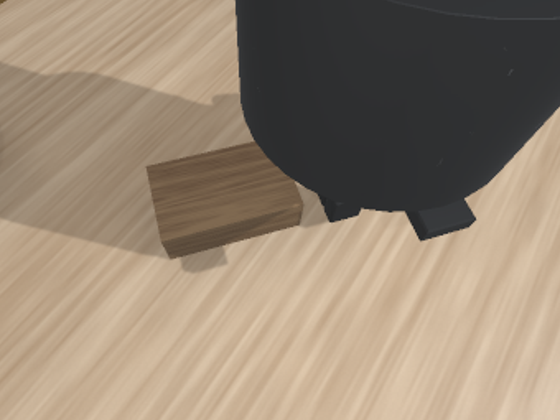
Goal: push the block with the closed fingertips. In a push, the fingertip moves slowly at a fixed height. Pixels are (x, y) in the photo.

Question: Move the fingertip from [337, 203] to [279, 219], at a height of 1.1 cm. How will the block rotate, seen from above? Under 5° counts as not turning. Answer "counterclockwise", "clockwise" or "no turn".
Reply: clockwise
